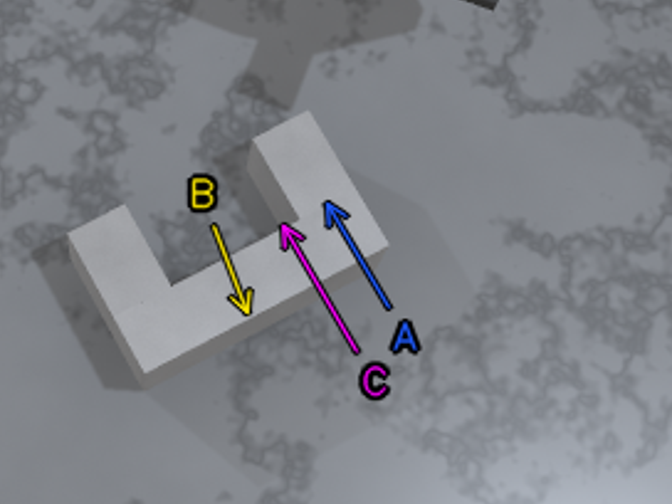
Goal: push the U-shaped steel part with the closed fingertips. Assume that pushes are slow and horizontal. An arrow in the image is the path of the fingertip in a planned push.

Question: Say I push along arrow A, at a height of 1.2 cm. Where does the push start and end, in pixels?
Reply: From (388, 307) to (327, 204)

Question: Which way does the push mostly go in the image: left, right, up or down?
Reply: up

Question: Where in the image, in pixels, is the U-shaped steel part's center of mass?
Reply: (232, 264)

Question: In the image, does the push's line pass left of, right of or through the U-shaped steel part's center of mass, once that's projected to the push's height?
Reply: Right of it

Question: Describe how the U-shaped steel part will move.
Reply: It slides, and turns counterclockwise by about 30° (seen from above).
